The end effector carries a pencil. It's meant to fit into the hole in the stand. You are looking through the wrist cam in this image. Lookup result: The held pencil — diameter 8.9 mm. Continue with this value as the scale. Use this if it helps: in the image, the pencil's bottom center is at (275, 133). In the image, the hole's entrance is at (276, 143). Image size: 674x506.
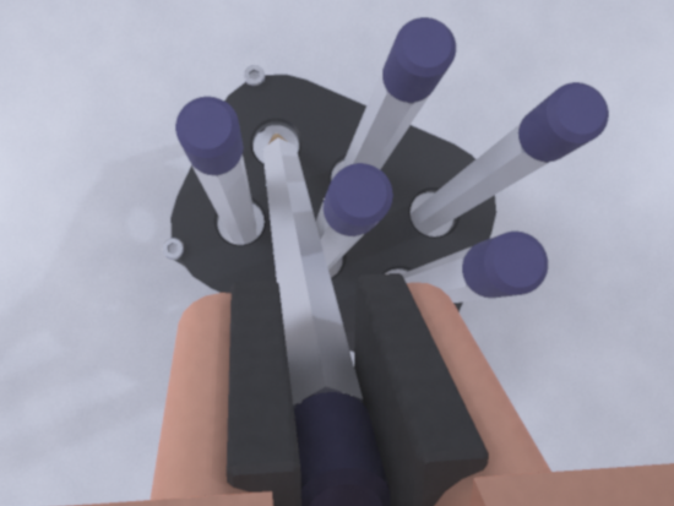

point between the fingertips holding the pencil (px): (318, 360)
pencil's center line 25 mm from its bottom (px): (281, 162)
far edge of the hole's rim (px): (275, 120)
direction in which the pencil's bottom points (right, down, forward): [-0.06, -0.45, 0.89]
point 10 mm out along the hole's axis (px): (275, 132)
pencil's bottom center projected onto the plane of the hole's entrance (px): (275, 136)
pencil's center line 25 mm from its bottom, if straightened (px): (275, 100)

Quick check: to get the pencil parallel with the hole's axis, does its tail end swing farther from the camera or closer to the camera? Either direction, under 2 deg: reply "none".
farther

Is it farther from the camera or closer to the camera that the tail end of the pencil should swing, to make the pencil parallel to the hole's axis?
farther

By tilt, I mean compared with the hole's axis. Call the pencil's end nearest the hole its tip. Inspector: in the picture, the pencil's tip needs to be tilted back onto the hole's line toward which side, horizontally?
Right

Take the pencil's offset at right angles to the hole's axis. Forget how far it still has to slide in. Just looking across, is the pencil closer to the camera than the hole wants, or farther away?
farther away

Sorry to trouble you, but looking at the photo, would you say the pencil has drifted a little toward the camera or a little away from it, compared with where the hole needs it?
away
